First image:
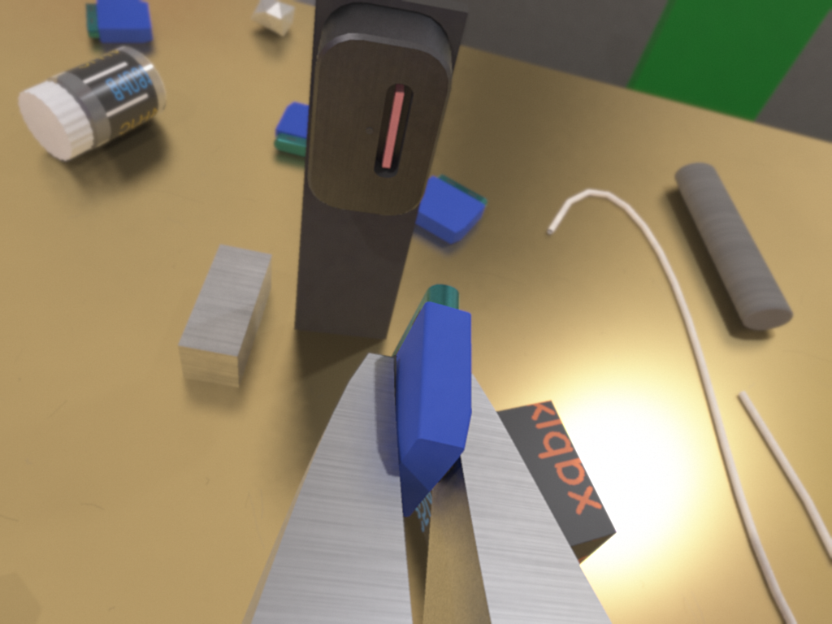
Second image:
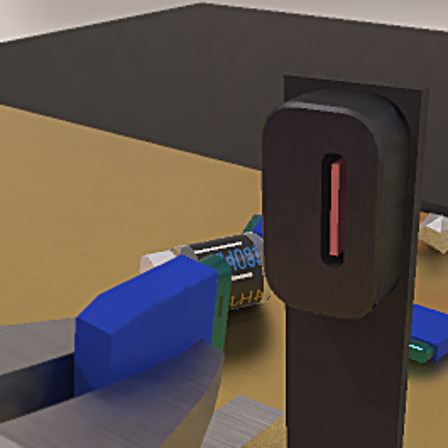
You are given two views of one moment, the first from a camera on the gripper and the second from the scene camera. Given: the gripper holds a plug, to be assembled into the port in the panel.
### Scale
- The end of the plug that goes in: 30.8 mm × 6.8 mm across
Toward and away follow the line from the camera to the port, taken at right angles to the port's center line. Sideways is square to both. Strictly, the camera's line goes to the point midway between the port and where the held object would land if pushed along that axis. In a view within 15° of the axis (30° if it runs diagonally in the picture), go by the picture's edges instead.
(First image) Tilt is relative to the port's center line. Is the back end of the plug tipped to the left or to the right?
left
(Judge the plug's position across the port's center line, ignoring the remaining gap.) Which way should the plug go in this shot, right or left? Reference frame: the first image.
It should go left.
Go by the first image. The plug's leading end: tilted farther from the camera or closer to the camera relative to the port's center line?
farther
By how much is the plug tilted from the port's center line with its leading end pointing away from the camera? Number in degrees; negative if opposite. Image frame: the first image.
2
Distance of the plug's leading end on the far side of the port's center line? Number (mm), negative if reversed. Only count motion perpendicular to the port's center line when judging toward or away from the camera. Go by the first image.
1
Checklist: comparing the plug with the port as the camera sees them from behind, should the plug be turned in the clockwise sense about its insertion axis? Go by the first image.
No
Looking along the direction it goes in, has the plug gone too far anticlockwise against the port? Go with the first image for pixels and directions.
No
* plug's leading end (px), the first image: [421, 330]
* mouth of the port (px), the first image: [392, 133]
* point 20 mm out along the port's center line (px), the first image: [390, 181]
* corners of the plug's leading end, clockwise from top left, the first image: [431, 279], [464, 289], [413, 373], [385, 366]
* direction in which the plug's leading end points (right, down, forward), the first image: [0.05, -0.75, 0.66]
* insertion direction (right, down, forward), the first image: [0.00, -0.78, 0.63]
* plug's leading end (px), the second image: [212, 323]
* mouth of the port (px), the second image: [333, 212]
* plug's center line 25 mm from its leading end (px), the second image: [129, 373]
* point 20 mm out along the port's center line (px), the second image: [294, 238]
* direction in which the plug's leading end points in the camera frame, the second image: [0.58, -0.41, 0.70]
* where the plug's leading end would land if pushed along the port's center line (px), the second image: [360, 217]
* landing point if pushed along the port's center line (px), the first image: [420, 138]
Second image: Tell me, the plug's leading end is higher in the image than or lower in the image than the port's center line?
lower
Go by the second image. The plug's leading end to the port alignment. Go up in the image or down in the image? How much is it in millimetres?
up, 5 mm
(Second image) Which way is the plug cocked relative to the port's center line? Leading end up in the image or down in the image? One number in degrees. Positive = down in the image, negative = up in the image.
4
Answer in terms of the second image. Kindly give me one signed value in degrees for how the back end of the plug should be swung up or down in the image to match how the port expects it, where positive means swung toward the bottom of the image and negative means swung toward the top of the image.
+4°
